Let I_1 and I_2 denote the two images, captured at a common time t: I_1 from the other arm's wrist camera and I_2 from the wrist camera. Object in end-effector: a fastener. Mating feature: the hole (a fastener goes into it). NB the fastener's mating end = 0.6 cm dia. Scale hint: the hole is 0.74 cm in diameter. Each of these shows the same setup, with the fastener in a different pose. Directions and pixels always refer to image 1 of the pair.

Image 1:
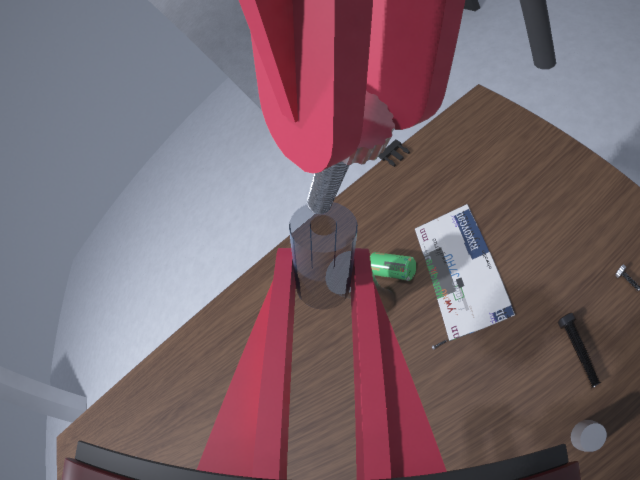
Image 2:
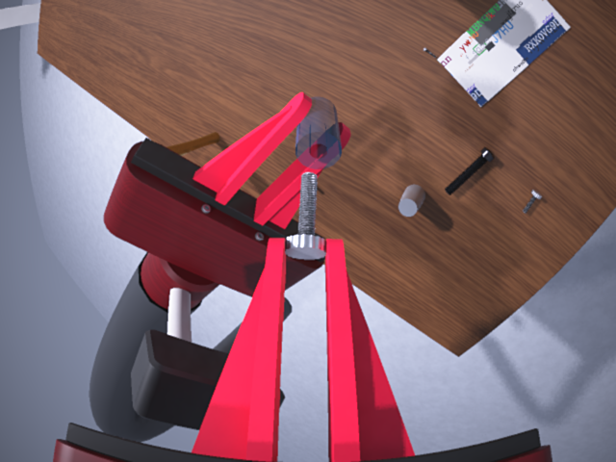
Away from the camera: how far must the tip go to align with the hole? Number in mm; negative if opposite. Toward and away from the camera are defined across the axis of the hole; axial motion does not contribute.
4.3

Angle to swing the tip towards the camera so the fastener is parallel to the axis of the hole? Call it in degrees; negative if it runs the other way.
17
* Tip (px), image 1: (319, 203)
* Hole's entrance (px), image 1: (323, 224)
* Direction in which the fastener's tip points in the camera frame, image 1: [-0.18, 0.38, 0.91]
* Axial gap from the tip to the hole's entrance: 12.4 mm

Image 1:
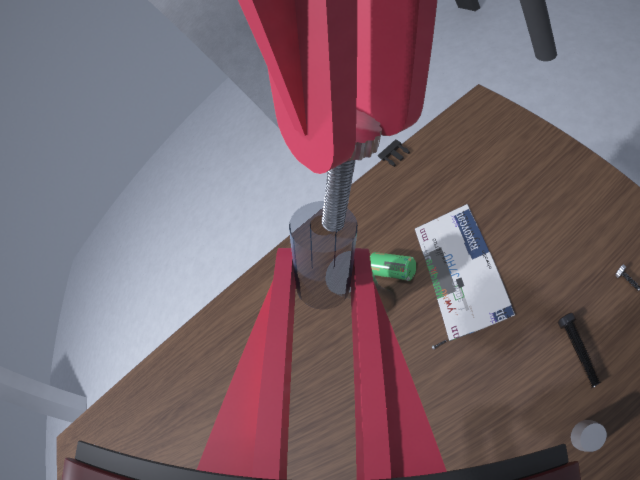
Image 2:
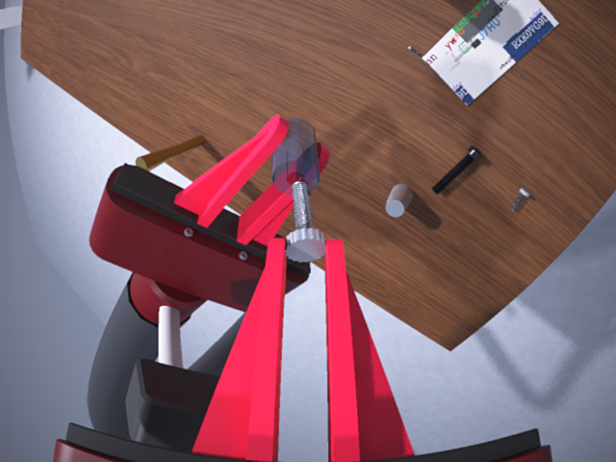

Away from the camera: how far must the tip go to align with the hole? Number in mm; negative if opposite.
1.1

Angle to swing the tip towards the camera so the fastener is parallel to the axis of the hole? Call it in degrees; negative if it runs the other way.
-1
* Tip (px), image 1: (333, 223)
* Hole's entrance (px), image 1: (323, 224)
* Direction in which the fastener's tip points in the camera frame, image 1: [-0.07, 0.64, 0.77]
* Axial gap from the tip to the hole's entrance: 1.7 mm
